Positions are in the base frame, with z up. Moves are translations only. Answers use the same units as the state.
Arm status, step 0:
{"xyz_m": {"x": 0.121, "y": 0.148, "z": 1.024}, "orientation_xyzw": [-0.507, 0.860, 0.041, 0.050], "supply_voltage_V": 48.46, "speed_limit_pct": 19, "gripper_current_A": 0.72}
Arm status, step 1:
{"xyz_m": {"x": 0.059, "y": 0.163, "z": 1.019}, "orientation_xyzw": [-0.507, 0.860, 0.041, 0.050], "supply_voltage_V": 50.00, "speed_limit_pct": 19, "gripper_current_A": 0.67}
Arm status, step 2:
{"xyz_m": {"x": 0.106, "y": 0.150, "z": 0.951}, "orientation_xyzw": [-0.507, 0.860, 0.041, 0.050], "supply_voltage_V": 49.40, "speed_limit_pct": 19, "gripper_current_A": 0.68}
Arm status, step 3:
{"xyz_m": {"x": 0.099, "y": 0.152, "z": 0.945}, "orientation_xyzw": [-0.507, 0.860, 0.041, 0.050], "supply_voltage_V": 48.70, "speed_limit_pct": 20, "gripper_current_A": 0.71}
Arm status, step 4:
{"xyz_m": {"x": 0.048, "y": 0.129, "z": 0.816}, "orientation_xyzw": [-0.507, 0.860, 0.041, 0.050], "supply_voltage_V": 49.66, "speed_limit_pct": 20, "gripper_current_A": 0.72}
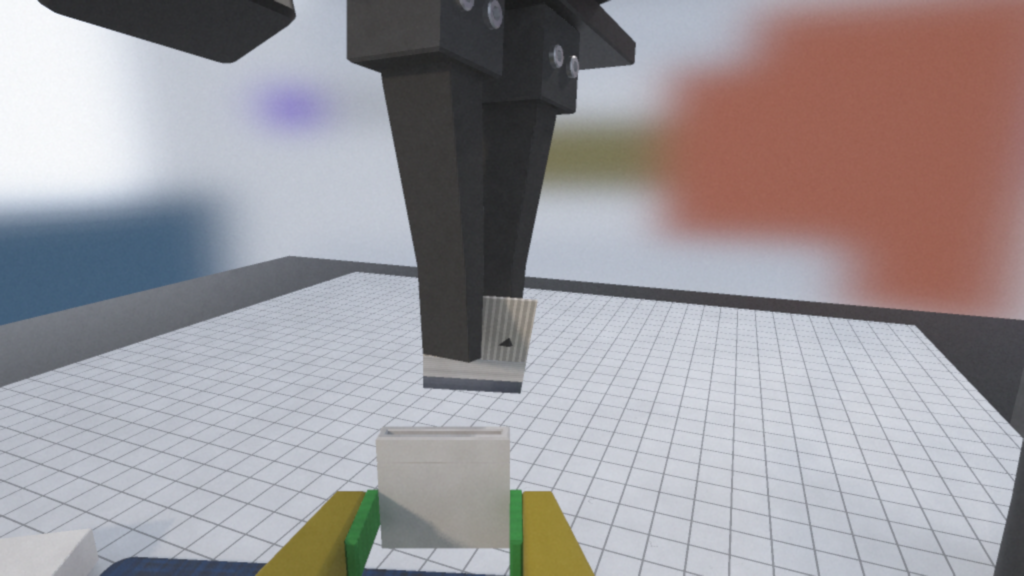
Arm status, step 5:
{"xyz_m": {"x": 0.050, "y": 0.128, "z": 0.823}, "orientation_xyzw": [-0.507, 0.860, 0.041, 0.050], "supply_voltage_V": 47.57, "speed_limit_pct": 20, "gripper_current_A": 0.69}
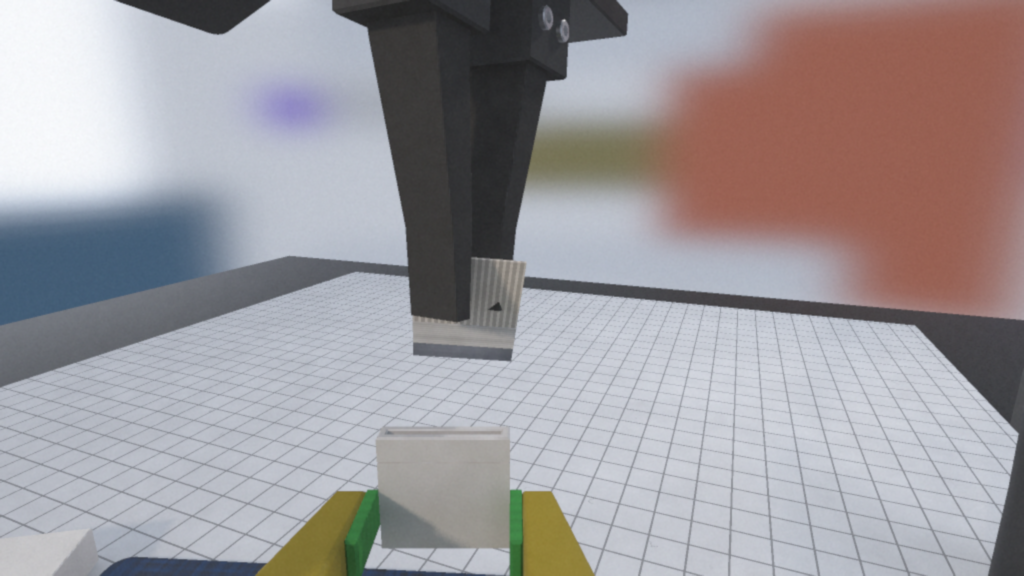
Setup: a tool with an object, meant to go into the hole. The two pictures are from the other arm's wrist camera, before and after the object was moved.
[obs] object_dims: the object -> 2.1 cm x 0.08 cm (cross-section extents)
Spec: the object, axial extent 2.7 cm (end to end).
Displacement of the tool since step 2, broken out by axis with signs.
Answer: {"x": -0.056, "y": -0.022, "z": -0.128}
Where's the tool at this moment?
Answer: {"x": 0.050, "y": 0.128, "z": 0.823}
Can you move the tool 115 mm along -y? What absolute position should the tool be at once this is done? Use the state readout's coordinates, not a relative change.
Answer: {"x": 0.050, "y": 0.013, "z": 0.823}
